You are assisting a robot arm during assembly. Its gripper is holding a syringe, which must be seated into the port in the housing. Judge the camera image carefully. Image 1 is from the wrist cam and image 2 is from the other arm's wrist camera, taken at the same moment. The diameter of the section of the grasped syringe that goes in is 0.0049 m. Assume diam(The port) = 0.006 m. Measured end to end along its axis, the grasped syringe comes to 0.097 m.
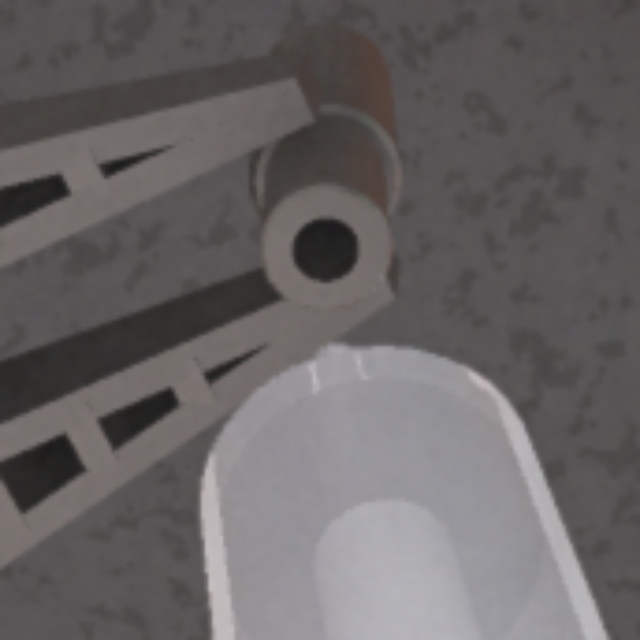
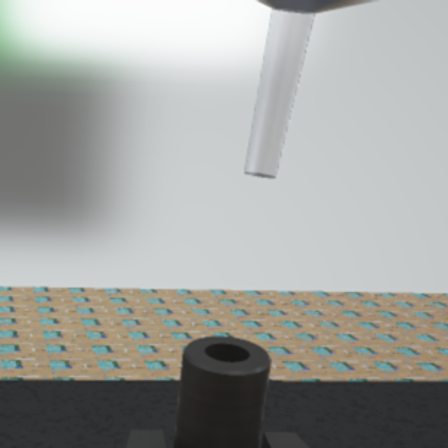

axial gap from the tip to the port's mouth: 23.6 mm

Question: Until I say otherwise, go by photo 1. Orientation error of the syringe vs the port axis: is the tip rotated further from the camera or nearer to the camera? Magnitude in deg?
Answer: nearer, 3°

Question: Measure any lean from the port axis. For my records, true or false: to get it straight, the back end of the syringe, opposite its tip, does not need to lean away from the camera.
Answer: True
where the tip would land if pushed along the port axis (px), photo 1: [333, 261]
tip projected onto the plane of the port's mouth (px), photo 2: [236, 352]
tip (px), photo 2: [259, 175]
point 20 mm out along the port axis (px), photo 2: [245, 204]

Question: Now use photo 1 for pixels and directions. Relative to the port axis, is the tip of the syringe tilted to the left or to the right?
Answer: left

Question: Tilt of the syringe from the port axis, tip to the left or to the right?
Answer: left

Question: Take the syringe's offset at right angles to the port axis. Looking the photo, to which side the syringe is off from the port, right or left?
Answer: Right

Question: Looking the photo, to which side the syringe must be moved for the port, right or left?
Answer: Left
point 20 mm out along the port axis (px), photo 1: [326, 336]
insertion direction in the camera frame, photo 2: [-0.03, 0.90, 0.44]
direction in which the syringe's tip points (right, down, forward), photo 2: [-0.12, 0.92, 0.37]
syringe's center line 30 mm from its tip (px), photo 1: [384, 564]

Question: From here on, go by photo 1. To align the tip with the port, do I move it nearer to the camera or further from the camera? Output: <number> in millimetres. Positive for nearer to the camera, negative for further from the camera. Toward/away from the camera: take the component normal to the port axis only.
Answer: 1.1

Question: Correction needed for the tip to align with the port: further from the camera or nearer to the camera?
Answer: nearer
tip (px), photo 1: [335, 366]
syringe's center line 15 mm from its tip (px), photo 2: [287, 42]
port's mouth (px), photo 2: [227, 352]
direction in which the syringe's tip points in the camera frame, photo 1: [-0.02, -0.54, 0.84]
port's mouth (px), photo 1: [325, 250]
